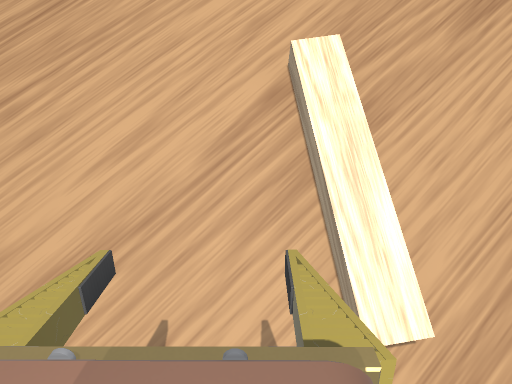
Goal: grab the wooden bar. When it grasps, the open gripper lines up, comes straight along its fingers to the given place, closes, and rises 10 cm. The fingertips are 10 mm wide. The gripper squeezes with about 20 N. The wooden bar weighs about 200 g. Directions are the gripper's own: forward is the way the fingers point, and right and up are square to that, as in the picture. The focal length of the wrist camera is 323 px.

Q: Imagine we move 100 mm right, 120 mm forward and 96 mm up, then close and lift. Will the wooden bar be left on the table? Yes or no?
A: Yes

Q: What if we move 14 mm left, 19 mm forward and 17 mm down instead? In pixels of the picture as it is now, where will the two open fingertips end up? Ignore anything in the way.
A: (106, 270) and (248, 270)

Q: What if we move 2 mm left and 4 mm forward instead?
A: (112, 255) and (278, 255)

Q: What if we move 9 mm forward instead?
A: (123, 249) and (283, 249)

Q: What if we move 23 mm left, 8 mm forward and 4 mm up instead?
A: (61, 241) and (223, 241)
